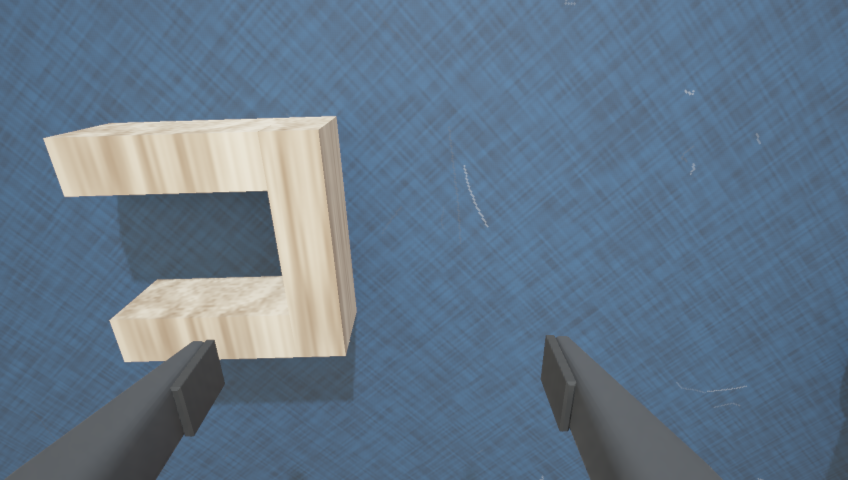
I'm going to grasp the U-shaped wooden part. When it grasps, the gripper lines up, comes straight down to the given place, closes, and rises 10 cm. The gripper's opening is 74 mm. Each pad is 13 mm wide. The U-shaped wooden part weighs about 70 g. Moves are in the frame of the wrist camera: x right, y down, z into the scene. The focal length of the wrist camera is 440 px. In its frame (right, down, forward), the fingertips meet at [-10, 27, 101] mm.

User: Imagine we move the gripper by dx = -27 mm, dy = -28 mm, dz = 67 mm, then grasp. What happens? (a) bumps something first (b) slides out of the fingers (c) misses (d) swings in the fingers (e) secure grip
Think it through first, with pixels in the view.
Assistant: Open fingertips: [229, 240] and [423, 237]
Their height above the table: 9 mm
Way in: clear.
The fingers overlap it by 22 mm from their tips.
Width at the pads: 18 mm
Once gripped, the pads press on it head-on.
Weight: about 70 g
Center of mass: [248, 240], 26 mm horizontally from the middle of where it's gripped
The pads can hold that.
Answer: e

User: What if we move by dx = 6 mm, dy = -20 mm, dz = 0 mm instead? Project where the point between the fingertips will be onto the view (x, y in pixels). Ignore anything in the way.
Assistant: [409, 271]

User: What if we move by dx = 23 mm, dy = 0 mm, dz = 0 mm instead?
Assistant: [480, 359]
